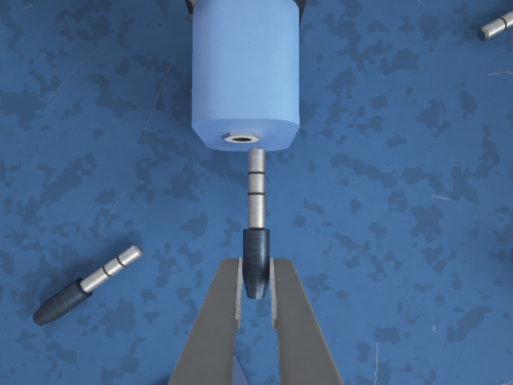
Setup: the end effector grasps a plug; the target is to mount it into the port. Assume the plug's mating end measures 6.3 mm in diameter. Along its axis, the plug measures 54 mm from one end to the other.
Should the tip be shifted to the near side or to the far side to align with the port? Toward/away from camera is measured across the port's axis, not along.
Near side
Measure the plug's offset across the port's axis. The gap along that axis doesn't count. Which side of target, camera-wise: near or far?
Far.
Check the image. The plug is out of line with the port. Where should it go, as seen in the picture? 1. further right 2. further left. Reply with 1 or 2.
2
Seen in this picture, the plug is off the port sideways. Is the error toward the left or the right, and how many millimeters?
Toward the right, 5.3 mm
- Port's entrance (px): (241, 139)
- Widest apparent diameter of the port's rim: 20 px
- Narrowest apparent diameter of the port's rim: 4 px
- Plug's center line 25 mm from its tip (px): (256, 215)
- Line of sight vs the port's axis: 78°
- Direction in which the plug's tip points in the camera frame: [0.00, -1.00, 0.04]
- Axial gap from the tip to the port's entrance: 1.7 mm
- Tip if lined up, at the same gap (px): (241, 144)
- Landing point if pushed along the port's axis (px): (256, 143)
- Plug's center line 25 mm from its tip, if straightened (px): (256, 215)
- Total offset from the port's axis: 8.5 mm
